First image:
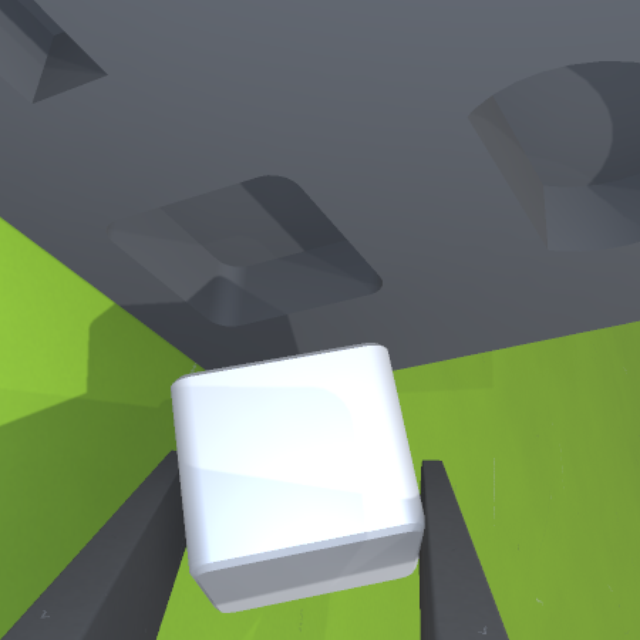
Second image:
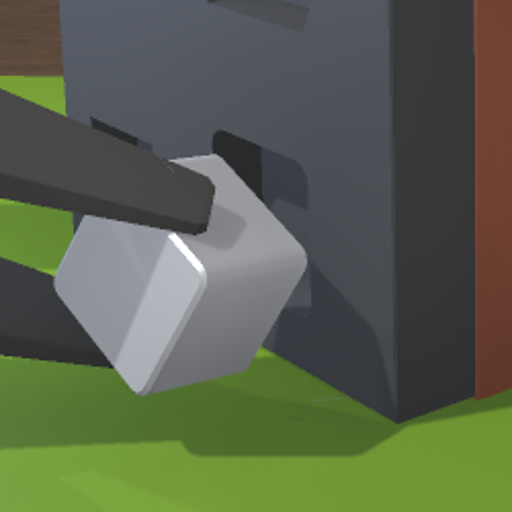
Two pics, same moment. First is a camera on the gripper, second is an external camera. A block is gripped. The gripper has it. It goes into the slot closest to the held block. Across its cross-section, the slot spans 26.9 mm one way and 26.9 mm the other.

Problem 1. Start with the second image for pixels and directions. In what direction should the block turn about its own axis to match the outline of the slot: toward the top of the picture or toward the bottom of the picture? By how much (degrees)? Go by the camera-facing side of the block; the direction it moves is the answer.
27 degrees up
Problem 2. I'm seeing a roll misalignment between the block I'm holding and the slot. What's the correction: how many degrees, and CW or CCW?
27° CCW
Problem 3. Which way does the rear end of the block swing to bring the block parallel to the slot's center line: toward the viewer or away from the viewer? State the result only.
Away
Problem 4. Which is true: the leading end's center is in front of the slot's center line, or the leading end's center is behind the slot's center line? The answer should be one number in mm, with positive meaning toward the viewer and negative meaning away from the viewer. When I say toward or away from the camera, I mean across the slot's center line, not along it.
10
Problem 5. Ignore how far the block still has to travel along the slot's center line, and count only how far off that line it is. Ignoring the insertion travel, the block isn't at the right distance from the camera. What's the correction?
Move it farther from the camera.
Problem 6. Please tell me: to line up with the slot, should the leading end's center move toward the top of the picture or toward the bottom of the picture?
Up
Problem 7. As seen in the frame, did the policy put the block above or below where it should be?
Below
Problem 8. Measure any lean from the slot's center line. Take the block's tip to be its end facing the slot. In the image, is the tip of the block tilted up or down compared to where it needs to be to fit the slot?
down
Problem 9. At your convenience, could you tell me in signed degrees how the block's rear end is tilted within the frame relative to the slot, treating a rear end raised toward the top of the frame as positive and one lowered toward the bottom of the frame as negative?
+4°
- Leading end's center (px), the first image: (285, 396)
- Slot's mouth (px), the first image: (248, 259)
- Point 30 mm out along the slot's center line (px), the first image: (218, 487)
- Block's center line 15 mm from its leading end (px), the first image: (304, 512)
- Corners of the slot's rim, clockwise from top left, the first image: (94, 227), (284, 169), (391, 289), (221, 330)
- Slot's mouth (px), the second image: (260, 221)
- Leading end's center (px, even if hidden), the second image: (229, 262)
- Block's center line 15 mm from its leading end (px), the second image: (160, 275)
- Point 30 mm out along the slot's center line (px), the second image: (104, 265)
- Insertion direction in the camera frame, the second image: [0.85, -0.18, 0.49]
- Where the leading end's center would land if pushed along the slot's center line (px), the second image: (301, 241)
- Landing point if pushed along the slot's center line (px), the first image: (295, 303)
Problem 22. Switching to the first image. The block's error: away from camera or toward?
Away from the camera.
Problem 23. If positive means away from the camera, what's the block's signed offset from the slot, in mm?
+9 mm
